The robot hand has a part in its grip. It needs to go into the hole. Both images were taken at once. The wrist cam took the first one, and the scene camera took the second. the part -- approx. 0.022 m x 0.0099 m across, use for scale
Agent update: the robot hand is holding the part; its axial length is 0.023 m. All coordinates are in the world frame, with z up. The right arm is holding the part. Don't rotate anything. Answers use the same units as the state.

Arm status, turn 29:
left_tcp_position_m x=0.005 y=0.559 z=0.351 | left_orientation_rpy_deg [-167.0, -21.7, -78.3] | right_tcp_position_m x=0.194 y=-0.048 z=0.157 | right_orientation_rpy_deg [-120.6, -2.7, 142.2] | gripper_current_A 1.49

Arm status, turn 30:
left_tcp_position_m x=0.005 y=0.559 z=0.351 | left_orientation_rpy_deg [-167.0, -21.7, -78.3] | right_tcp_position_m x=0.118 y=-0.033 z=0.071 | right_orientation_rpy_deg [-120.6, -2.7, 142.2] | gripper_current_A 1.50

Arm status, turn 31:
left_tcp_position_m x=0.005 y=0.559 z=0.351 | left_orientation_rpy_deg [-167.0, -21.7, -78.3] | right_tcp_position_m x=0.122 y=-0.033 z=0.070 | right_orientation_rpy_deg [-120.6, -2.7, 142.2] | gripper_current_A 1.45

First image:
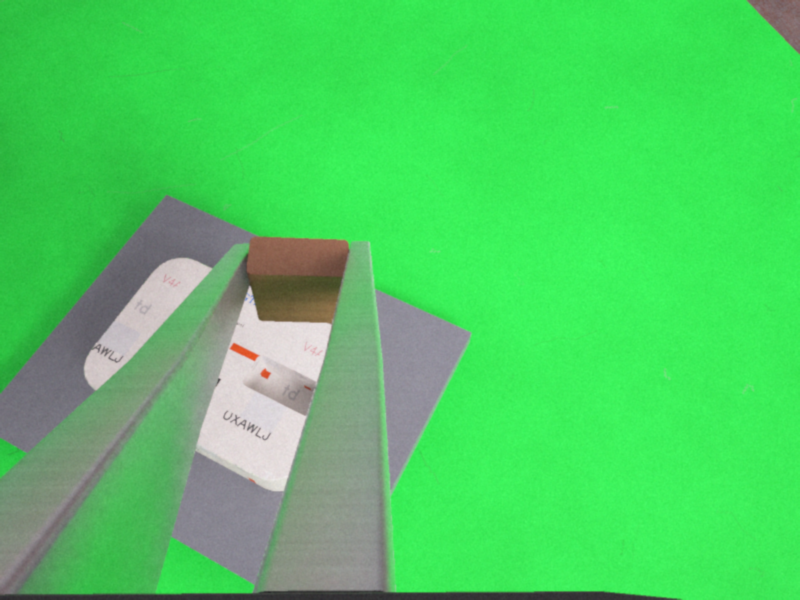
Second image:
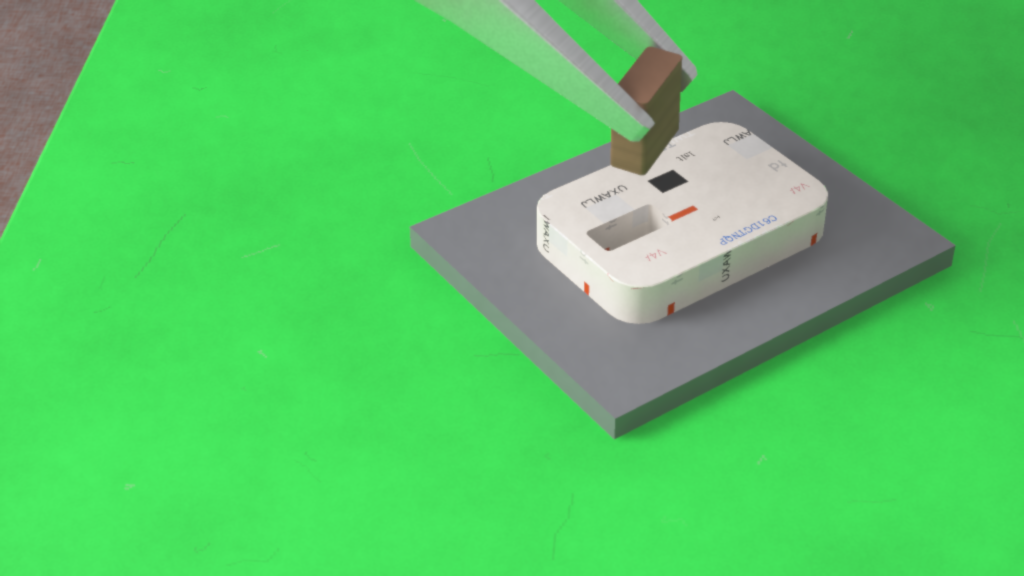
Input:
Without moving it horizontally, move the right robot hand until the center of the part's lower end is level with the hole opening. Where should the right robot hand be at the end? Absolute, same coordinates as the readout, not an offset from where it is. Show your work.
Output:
Now at x=0.122 y=-0.033 z=0.070
Move by x=0.000 y=0.000 z=-0.035
x: 0.122 + 0.000 = 0.122
y: -0.033 + 0.000 = -0.033
z: 0.070 - 0.035 = 0.035
So: x=0.122 y=-0.033 z=0.035
